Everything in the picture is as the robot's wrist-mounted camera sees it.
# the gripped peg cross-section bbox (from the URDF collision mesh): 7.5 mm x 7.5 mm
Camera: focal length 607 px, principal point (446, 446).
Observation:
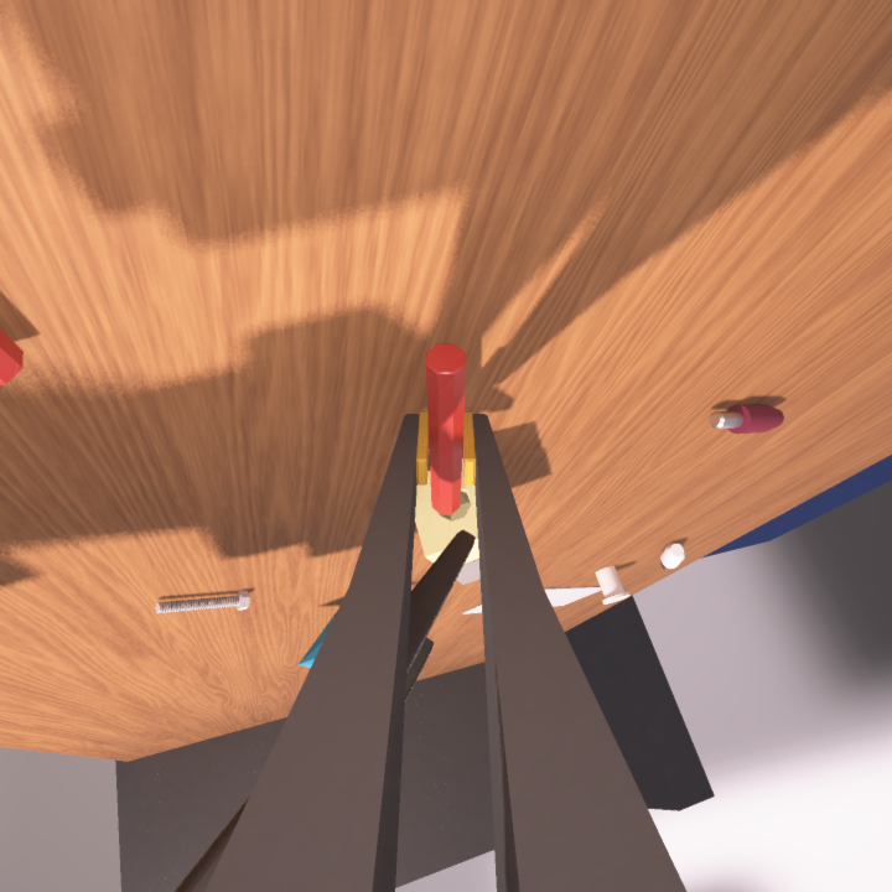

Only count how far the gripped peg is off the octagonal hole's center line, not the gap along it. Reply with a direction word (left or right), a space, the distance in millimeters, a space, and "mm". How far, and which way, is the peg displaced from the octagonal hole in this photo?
left 1.7 mm
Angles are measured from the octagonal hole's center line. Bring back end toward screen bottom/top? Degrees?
Toward screen bottom, 13°
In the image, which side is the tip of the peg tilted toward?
Left
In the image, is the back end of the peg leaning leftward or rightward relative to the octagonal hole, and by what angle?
Rightward, 14°
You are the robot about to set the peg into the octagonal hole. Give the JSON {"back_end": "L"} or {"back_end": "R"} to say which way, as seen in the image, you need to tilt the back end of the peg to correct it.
{"back_end": "L"}
